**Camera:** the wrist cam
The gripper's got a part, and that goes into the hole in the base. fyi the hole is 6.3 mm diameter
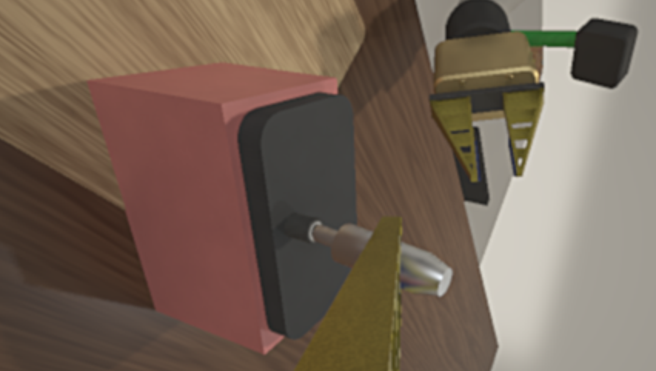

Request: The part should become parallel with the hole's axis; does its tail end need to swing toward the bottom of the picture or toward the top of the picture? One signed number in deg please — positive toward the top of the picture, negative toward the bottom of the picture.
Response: 4.9
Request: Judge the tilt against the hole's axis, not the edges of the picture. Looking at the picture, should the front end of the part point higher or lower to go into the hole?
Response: lower
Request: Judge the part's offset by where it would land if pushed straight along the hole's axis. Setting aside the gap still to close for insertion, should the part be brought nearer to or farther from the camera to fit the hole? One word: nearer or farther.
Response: farther
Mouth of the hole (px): x=315, y=231
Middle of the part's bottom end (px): x=316, y=232
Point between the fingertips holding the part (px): x=392, y=248
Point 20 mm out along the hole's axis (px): x=355, y=242
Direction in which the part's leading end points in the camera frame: [-0.88, -0.31, 0.37]
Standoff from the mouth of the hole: 30.1 mm
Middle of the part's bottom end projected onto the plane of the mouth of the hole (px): x=241, y=211
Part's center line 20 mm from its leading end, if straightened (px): x=371, y=247
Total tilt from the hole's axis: 5.3 deg
